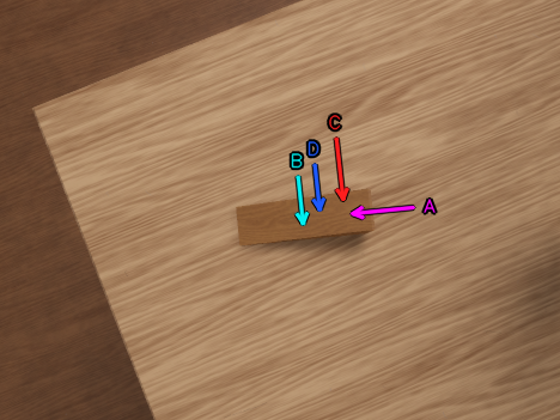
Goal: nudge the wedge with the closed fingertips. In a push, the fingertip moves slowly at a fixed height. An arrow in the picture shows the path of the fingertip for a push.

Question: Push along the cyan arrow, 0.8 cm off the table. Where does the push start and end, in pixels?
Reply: From (298, 177) to (303, 223)

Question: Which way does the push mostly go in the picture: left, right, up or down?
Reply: down

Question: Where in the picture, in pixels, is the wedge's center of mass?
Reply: (320, 217)

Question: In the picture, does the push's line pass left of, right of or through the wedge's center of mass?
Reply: Left of it

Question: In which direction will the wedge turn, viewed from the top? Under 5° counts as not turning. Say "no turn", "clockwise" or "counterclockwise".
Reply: counterclockwise
